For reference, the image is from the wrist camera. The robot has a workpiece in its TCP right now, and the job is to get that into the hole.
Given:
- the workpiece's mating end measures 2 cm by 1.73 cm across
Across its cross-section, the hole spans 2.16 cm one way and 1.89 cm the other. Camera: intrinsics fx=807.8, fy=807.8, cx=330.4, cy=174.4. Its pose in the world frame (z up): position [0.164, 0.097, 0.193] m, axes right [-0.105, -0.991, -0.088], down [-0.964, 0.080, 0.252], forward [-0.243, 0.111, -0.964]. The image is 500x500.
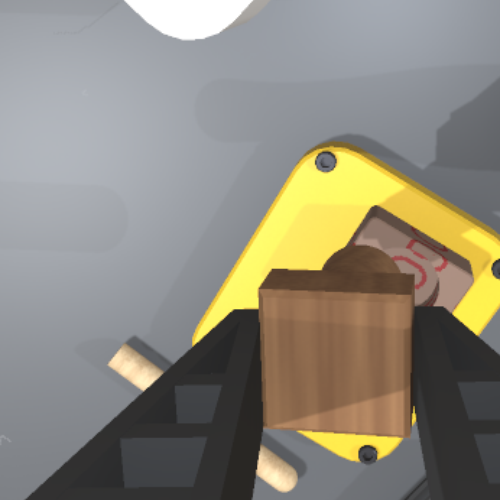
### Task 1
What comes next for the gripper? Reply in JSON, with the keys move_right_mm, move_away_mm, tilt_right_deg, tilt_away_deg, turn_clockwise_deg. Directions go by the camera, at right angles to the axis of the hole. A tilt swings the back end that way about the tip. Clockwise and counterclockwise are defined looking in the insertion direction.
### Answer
{"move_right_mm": 8.0, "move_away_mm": 8.5, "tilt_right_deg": 4, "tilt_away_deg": 2, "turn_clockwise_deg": 32}

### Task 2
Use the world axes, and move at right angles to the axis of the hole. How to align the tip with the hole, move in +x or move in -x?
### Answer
-x

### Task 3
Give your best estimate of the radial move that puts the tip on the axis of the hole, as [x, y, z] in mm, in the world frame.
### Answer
[-9.7, -6.6, 0.0]

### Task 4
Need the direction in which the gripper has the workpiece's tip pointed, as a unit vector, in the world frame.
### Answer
[-0.05, -0.06, -1.00]

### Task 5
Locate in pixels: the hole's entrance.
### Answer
[398, 286]

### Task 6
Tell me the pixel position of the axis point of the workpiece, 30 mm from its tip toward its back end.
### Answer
[340, 346]

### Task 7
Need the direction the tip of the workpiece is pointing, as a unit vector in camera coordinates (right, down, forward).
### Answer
[0.15, -0.21, 0.97]

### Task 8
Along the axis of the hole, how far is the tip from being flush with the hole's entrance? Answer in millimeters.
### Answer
21.9 mm

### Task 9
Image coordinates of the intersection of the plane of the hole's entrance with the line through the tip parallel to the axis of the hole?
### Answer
[366, 248]
